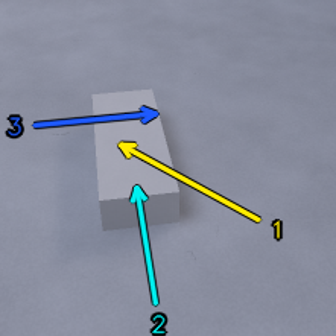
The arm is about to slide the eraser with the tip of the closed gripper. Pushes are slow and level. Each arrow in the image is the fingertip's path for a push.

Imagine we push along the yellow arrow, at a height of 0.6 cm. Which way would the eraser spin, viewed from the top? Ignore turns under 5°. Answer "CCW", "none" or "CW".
CW
